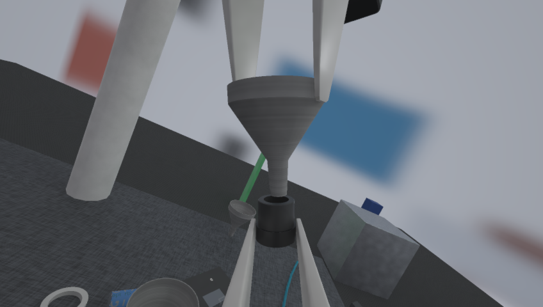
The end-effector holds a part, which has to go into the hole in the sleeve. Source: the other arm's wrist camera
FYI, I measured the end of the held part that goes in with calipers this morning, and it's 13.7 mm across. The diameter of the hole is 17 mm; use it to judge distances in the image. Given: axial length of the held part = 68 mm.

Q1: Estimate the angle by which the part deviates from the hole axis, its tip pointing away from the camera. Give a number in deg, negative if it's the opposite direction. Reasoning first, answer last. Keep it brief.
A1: If it were straight, the part would be seen about 74° from end-on
It's seen about 72° from end-on
Its back end leans 74 - 72 = 2° nearer to the camera, so its tip points further from the camera
So: 2
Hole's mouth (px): (276, 199)
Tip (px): (278, 194)
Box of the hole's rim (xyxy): [263, 195, 288, 203]
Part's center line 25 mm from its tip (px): (277, 156)
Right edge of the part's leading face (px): (286, 193)
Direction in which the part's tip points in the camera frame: [0.03, 0.99, 0.14]
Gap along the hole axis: 3.9 mm
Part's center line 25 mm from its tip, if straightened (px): (279, 156)
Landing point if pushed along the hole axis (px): (278, 199)
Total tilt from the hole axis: 3°
